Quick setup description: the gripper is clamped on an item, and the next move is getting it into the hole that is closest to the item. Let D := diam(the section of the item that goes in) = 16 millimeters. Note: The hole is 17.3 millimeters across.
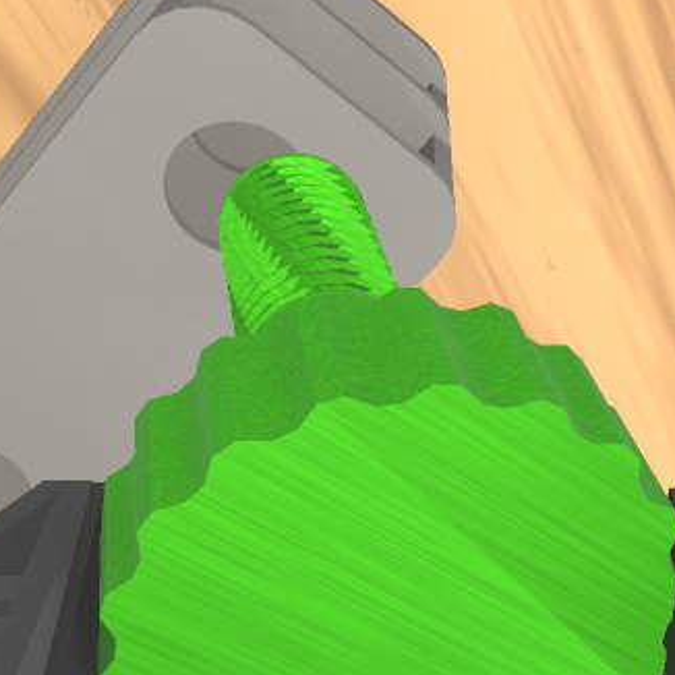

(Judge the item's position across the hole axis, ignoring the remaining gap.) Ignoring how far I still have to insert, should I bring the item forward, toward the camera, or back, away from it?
I should bring it back.
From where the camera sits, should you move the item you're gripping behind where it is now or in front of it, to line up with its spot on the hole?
Behind
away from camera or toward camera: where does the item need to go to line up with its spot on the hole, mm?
away from camera, 5.5 mm
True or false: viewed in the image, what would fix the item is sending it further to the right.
False
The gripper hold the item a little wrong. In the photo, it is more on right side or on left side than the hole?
Right side
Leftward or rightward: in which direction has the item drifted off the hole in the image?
Rightward
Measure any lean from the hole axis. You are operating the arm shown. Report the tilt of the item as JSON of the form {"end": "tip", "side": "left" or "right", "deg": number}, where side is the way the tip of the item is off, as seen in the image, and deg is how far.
{"end": "tip", "side": "left", "deg": 9}
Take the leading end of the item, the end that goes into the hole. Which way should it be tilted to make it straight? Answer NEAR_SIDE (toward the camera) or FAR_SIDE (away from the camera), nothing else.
NEAR_SIDE
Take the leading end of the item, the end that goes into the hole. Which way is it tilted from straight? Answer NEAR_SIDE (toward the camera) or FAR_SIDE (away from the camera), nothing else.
FAR_SIDE
